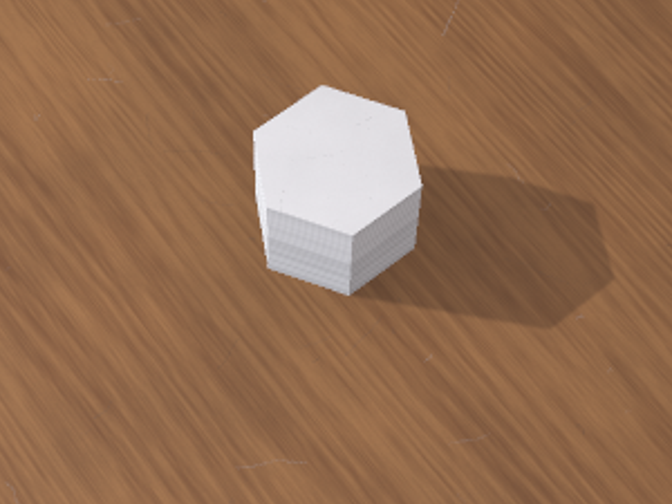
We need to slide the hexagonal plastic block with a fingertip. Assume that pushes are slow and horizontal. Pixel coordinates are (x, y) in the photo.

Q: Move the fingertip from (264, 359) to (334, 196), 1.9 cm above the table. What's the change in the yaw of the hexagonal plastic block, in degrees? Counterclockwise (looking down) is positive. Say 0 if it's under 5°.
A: 0
